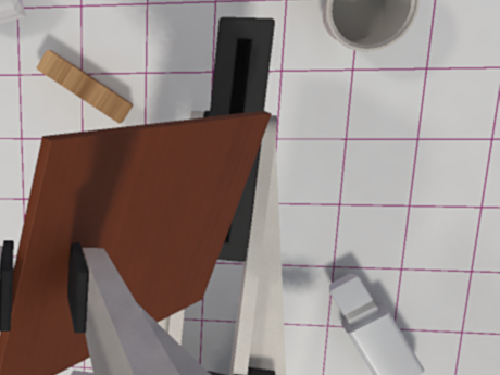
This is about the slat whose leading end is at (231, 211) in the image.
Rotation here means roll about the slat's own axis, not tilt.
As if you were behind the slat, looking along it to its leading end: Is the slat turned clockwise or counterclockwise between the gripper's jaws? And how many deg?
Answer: Clockwise, 13 degrees
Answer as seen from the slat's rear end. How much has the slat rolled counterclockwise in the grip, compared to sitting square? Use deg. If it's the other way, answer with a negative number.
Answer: -13
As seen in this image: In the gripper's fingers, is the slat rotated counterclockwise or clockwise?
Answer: Clockwise
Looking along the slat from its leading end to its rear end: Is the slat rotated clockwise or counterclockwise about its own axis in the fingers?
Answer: Counterclockwise
